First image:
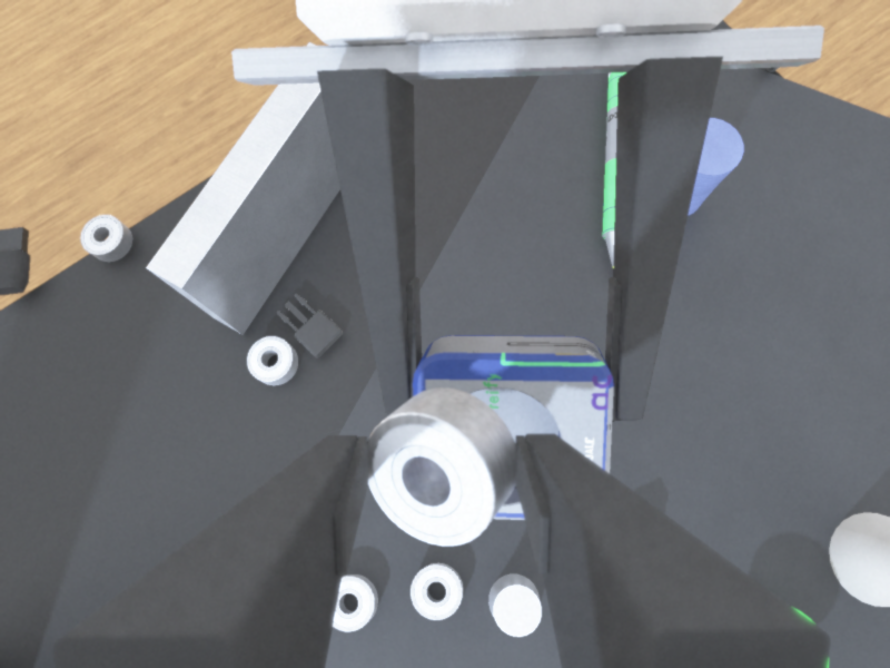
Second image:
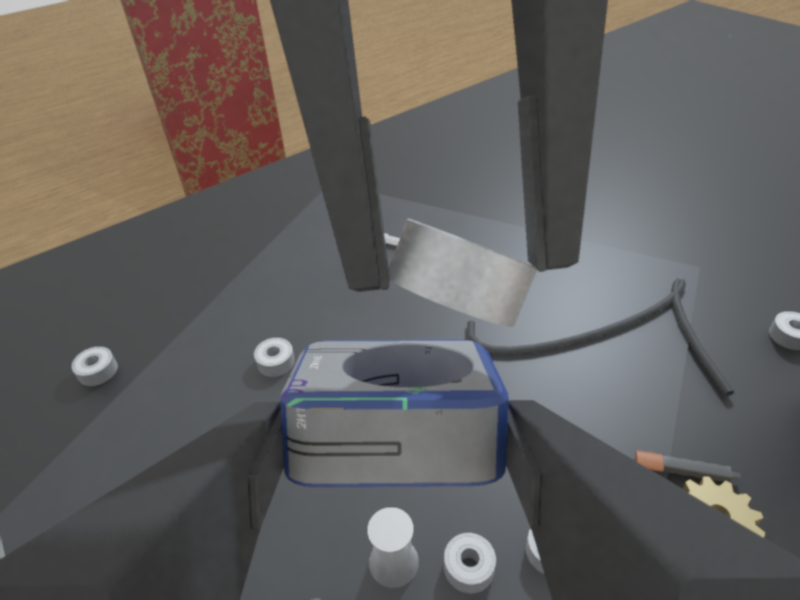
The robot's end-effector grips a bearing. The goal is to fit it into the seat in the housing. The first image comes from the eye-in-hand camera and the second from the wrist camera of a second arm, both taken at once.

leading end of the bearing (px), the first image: (454, 451)
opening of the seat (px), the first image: (498, 448)
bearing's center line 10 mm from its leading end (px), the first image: (430, 477)
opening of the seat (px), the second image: (407, 362)
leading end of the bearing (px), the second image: (449, 300)
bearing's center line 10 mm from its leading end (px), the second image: (469, 251)
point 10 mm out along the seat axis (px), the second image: (407, 315)
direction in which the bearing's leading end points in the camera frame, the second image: [-0.36, 0.93, 0.12]
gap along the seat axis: 15 mm
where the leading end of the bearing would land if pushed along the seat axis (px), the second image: (448, 371)
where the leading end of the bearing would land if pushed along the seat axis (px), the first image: (461, 423)

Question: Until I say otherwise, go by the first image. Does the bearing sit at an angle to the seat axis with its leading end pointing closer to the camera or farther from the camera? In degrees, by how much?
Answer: 8° closer

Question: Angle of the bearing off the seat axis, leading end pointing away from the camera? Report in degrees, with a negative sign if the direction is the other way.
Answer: -8

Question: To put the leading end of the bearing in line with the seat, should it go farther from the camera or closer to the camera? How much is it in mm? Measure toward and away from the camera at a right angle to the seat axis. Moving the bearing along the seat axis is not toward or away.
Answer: 4 mm farther

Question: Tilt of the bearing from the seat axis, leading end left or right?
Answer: right

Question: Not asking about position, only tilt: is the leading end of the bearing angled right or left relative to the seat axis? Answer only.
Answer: right

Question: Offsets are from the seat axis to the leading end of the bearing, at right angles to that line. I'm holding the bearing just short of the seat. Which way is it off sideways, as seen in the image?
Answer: Left.

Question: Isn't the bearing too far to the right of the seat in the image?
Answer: No

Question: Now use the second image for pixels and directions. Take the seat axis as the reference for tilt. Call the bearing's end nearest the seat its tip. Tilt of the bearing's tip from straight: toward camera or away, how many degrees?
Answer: Toward, 7°

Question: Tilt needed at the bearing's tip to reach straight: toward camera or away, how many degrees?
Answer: Away, 7°
